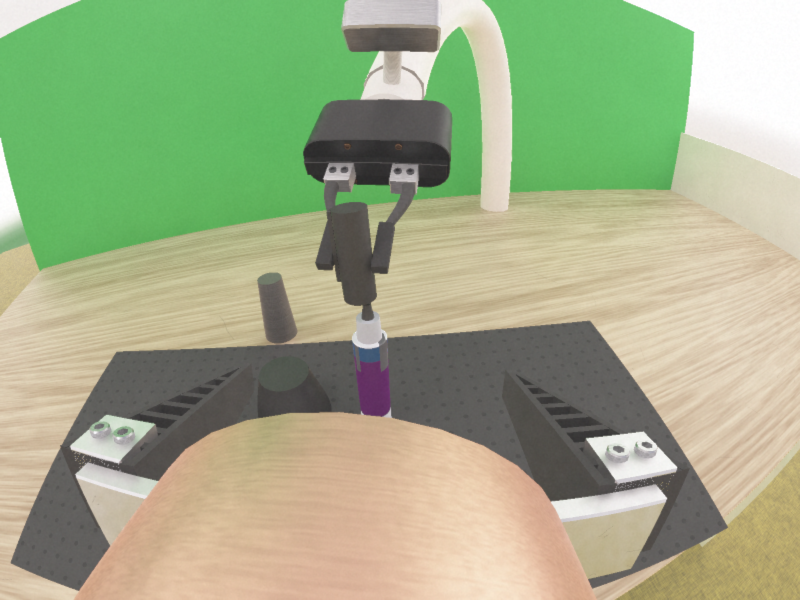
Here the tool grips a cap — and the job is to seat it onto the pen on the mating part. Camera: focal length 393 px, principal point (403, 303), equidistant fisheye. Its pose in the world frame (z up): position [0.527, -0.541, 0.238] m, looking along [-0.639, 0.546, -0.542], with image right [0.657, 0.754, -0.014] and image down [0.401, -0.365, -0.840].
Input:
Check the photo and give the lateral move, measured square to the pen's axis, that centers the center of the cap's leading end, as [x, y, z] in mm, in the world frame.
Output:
[5.9, 0.2, 0.0]

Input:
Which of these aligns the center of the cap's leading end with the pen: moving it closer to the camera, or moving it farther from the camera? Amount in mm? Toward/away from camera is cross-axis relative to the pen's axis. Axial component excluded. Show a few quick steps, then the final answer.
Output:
Lower end at (360, 297), pen at (366, 303)
Gap along the axis ≈ 1.6 mm
Pushed straight on, it lands at (360, 299)
Its miss has a component of 4.3 px farther from the camera
Scale that way ≈ 0.91 px/mm
Offset = 4.3 / 0.91 = 4.7 mm
Answer: 4.7 mm closer

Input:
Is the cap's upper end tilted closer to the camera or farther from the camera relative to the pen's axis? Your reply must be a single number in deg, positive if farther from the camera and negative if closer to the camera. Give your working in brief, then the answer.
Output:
If it were straight, the cap would be seen about 58° from end-on
It's seen about 60° from end-on
Its upper end leans 60 - 58 = 2° farther from the camera, so its lower end points closer to the camera
Answer: 2

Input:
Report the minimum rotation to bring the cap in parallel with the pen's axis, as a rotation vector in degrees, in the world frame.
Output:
[-1, 3, 0]

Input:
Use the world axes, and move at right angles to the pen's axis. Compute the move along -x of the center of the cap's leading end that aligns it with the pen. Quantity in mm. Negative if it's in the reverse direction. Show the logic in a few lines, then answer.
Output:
Move right ≈ 3.4 mm, along [0.56, 0.83, 0.00]
Move farther from the camera ≈ -4.7 mm, along [-0.83, 0.56, 0.00]
x: 3.4 × 0.56 + -4.7 × -0.83 = 5.8 mm
Answer: -5.8

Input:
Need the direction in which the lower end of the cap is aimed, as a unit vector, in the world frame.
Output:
[0.05, 0.02, -1.00]

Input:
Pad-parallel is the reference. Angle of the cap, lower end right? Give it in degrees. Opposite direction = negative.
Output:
4

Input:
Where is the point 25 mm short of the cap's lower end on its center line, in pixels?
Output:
(355, 258)

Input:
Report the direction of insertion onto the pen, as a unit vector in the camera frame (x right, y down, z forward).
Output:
[0.01, 0.84, 0.54]

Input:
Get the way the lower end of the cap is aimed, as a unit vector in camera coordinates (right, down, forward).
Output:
[0.06, 0.85, 0.52]

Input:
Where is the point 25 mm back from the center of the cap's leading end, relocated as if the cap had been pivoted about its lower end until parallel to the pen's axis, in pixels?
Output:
(357, 259)
